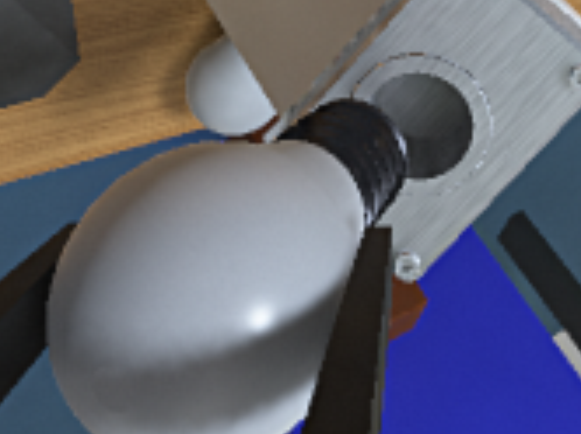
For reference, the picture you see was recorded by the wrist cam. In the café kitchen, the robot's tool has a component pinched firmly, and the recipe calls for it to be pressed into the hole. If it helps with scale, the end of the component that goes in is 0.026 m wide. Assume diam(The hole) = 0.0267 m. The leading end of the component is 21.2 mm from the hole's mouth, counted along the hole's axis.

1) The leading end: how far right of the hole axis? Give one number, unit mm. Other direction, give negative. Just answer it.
-12
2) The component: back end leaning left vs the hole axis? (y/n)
Yes
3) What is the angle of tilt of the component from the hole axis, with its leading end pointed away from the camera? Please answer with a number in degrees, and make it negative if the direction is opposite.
-4
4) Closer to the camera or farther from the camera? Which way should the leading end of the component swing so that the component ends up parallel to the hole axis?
Farther
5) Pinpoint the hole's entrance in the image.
[417, 126]
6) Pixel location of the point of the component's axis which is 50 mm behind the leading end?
[226, 278]
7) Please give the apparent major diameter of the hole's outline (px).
112 px
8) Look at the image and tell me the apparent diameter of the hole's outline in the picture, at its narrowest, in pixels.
106 px
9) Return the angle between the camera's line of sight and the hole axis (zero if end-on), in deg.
21°
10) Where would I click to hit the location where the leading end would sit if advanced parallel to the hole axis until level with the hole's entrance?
[368, 118]
